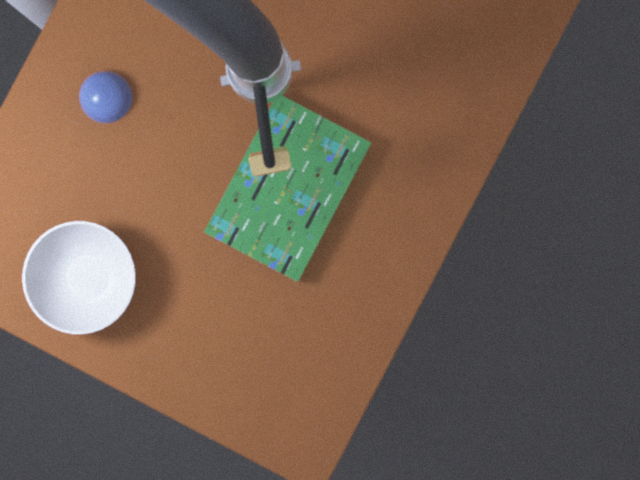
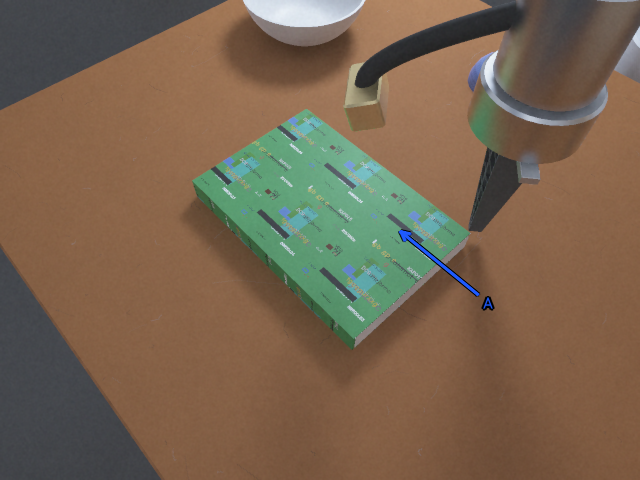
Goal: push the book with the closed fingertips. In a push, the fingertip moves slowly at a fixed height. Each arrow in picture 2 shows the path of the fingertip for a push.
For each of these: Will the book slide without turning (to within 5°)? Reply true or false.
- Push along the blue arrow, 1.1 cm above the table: false
